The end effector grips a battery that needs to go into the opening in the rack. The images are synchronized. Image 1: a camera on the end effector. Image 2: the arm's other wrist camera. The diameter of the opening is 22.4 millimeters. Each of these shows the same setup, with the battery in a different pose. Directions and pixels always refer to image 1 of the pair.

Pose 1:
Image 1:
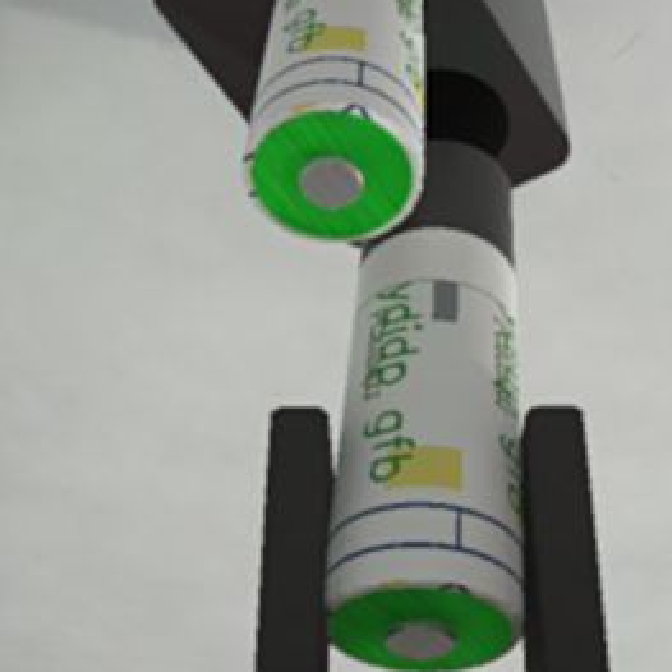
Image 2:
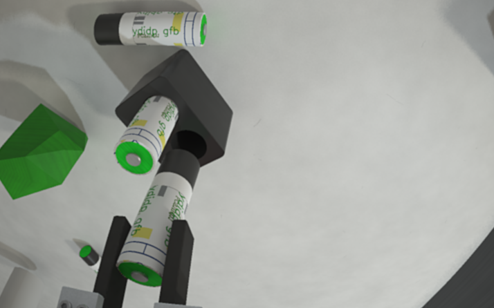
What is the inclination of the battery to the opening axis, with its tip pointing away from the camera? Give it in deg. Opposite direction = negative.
0

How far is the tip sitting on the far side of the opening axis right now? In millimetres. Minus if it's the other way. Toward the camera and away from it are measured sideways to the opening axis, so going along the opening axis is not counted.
-0.1

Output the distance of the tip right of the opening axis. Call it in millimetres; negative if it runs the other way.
-0.1

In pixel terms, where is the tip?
[439, 196]

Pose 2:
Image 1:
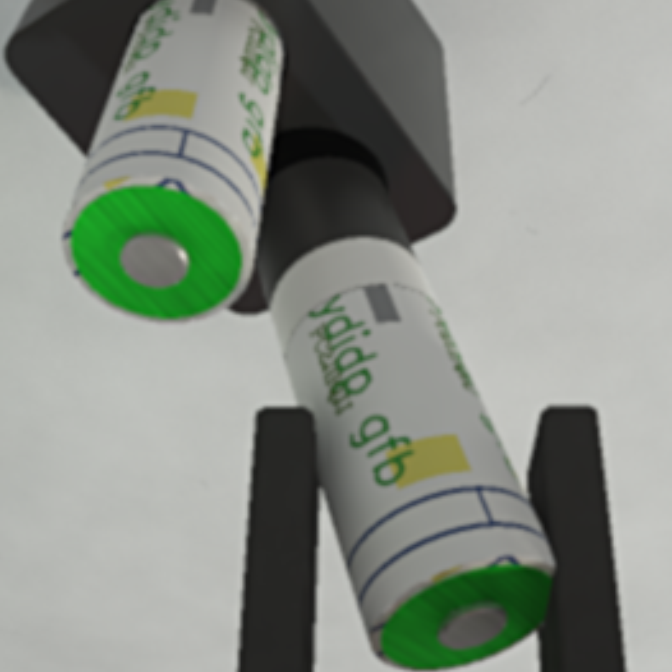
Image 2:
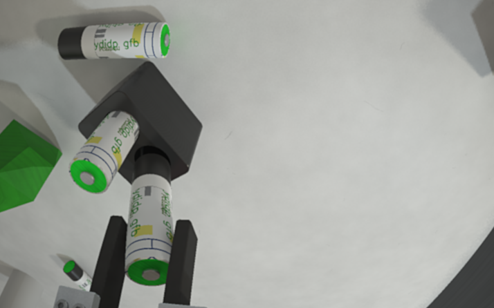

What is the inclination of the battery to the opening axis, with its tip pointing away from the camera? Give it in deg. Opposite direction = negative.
+2

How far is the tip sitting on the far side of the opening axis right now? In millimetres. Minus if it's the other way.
+1.5

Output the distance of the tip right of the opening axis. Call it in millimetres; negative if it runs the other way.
+1.1

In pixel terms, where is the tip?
[318, 216]

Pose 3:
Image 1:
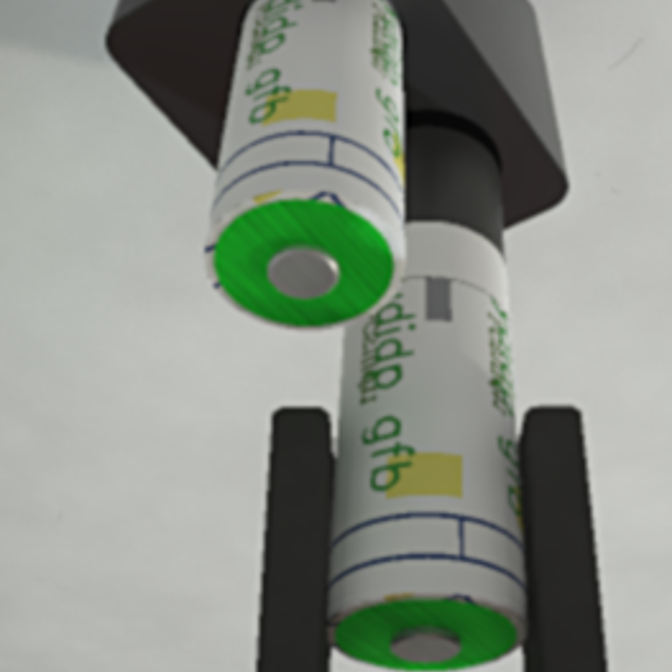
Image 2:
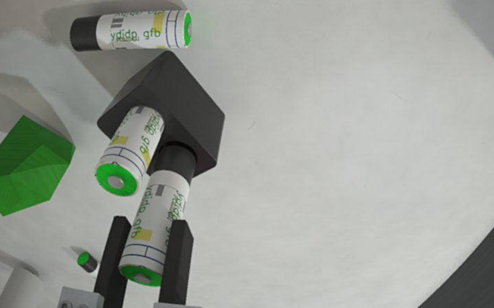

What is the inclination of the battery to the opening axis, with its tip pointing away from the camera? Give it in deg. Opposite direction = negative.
-2

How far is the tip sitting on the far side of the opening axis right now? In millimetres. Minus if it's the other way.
+0.4

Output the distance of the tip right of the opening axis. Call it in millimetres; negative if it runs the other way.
+0.1

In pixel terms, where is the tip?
[426, 180]

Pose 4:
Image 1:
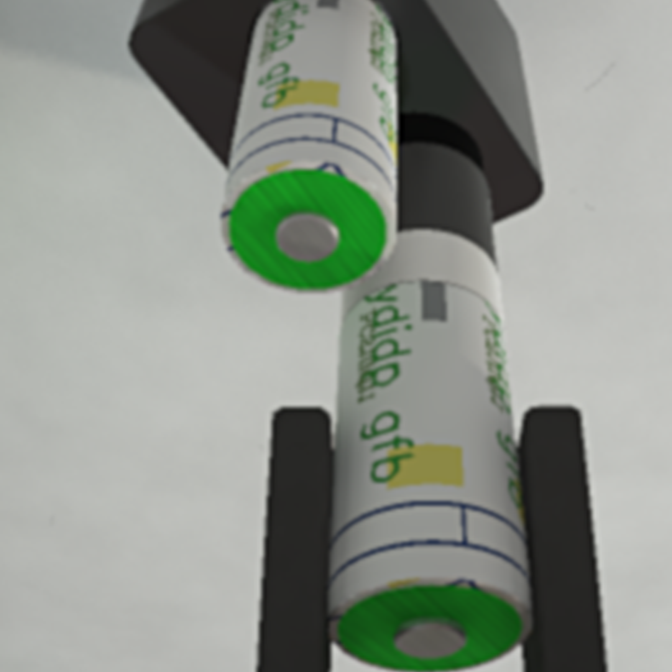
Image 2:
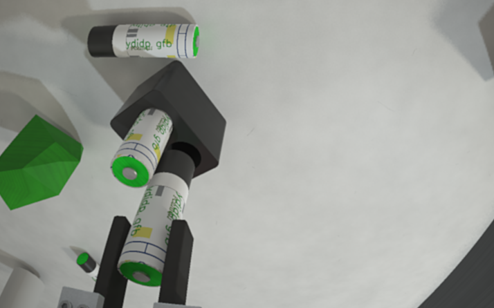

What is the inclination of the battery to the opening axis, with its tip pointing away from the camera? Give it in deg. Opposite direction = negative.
0

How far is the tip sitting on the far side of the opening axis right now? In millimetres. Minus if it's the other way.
-6.0

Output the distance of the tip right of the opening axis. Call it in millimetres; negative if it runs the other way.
+0.4

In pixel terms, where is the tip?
[417, 199]

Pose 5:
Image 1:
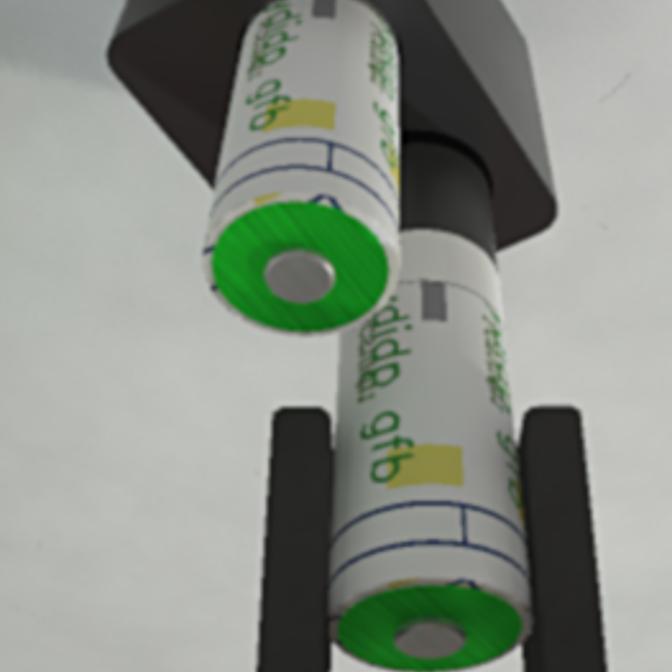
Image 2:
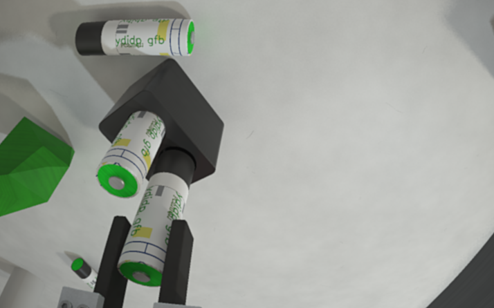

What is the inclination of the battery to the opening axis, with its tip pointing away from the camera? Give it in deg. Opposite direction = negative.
0

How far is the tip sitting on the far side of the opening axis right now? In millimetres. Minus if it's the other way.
0.0

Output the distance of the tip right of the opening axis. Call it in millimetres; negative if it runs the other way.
0.0

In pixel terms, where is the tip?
[417, 199]
